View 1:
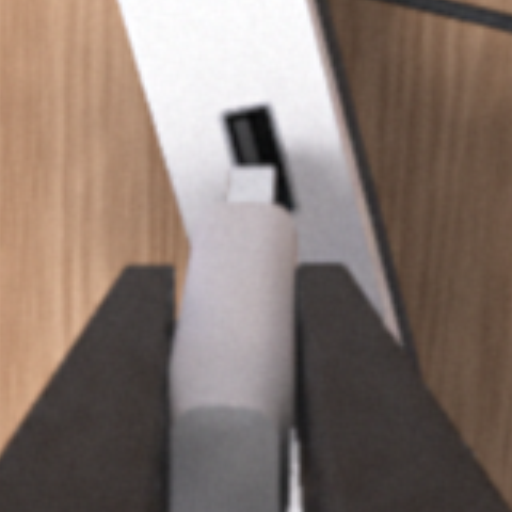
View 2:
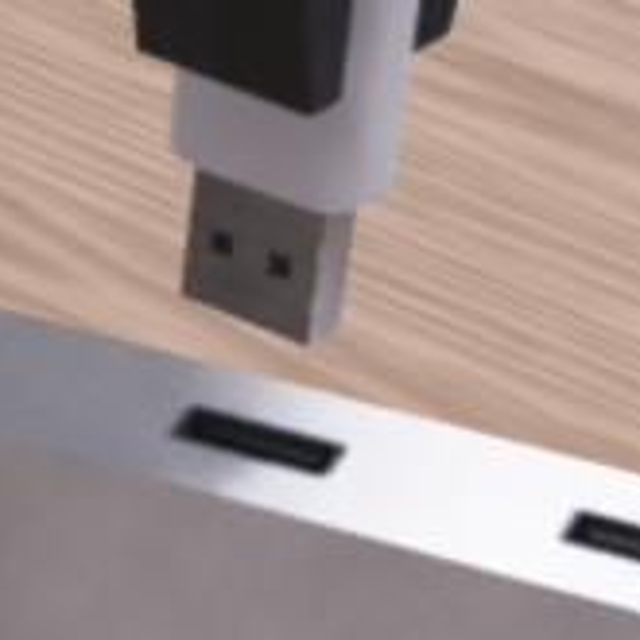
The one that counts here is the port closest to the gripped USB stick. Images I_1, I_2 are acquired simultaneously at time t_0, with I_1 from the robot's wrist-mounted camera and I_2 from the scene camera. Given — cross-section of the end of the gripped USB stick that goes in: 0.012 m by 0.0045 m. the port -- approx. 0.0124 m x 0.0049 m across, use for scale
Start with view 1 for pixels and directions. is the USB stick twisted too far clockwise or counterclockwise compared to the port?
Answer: clockwise
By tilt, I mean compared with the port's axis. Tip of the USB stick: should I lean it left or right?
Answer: Left.
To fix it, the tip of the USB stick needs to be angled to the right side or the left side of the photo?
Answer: It needs to be angled to the left side.
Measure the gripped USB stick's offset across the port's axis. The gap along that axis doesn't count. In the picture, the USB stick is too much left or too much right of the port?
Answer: Too much left
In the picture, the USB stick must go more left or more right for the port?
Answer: More right
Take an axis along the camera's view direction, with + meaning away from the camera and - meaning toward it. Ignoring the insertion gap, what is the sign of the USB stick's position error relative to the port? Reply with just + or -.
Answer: +
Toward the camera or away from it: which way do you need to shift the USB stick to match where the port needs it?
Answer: Toward
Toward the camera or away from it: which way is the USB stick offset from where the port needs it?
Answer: Away
